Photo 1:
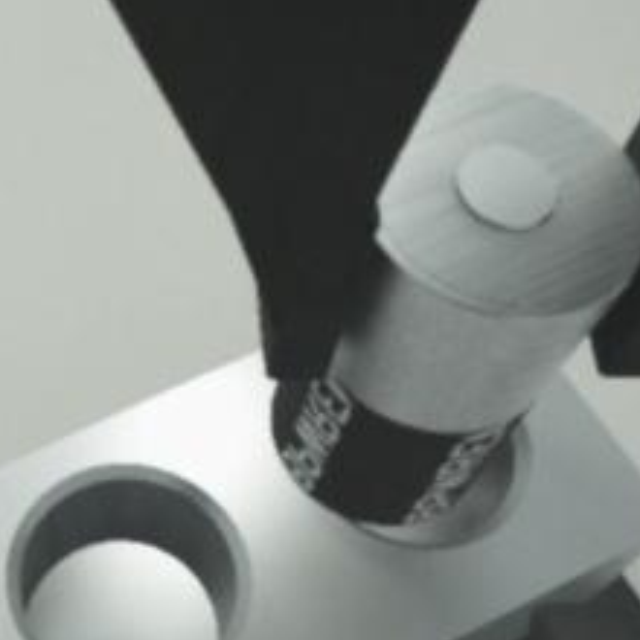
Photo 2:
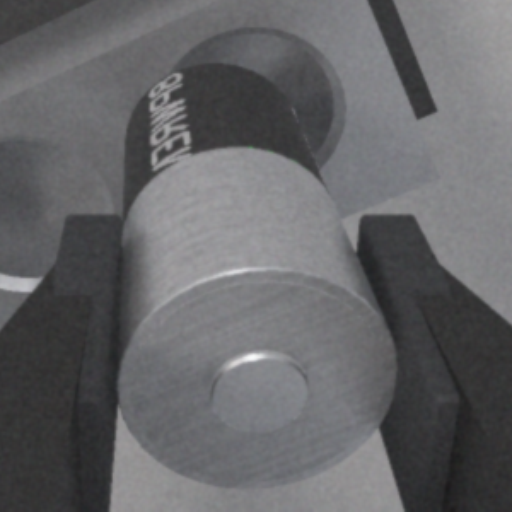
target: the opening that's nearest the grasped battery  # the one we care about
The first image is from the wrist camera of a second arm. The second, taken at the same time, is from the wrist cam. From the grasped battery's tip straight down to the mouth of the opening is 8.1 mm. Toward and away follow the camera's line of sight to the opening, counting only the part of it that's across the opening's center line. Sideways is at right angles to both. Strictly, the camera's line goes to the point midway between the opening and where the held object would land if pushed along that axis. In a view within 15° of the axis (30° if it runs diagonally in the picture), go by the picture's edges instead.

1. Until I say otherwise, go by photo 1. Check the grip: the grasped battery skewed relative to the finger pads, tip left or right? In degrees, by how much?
Left, 2°

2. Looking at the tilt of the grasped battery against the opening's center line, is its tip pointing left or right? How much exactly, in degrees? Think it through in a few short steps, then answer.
Tip at (374,426)
50 mm back along its center line: (473,246)
If it were straight, that would be at (464,246)
The difference has a component of 8.2 px right
At about 8.59 px/mm, that's 8.2 / 8.59 = 1.0 mm
Its tail end leans asin(1.0 / 50) = 1° that way, so its tip points left
Answer: Left, 1°

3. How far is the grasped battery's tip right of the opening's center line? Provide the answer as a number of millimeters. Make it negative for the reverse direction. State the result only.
-6.2

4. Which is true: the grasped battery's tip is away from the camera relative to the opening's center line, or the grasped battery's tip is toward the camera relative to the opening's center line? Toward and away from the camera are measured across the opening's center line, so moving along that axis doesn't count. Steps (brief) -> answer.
Photo 1: tip at (374,426), opening at (413,439)
Photo 2: tip at (212,143), opening at (251,116)
Let g be the gap along the axis, d the offset away from photo 1's camera, and s the offset to the right in photo 1
s ≈ -6.2 mm
In photo 1 it looks -1.2 mm out along the axis: 0.49 g + 0.87 d + 0.03 s = -1.2
In photo 2 it looks 3.1 mm out along the axis: 0.45 g - 0.61 d + 0.65 s = 3.1
Solving: g = 8.1 mm, d = -5.7 mm
Answer: Toward
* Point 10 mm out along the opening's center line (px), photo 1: (429,412)
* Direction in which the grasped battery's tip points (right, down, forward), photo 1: [-0.02, 0.49, 0.87]
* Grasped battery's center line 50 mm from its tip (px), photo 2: (246,323)
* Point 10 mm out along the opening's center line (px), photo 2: (257,140)
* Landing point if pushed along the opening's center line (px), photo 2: (209,124)
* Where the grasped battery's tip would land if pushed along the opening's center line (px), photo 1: (363,448)

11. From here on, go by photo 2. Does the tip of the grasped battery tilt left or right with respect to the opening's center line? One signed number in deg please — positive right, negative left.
-1
